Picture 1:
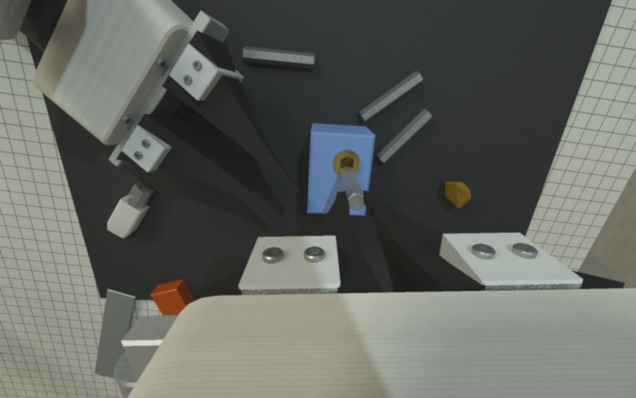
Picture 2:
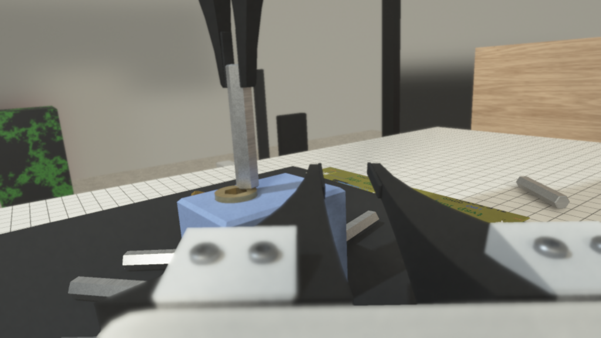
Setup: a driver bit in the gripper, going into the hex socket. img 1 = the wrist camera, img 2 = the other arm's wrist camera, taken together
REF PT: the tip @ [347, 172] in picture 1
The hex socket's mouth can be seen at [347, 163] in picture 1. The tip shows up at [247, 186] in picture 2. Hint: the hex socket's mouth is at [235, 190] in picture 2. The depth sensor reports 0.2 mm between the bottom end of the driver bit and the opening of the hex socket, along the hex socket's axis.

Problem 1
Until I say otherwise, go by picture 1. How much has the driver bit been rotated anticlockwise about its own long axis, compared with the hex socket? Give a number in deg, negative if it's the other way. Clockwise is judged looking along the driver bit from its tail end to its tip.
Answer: +16
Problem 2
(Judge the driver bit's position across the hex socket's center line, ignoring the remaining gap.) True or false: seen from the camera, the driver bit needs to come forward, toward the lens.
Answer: True
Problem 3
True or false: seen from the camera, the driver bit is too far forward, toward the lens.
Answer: False
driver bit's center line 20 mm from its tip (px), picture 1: [350, 184]
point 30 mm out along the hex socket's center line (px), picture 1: [352, 180]
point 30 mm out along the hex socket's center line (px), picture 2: [227, 106]
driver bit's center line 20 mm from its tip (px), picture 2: [243, 132]
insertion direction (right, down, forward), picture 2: [0.05, 0.97, 0.24]
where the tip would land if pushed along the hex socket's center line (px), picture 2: [247, 187]
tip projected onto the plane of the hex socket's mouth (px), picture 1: [347, 172]
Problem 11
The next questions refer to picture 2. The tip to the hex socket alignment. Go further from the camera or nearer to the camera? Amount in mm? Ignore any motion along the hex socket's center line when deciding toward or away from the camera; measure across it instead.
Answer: 3.2 mm nearer
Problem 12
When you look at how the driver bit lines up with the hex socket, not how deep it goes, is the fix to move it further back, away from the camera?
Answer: No
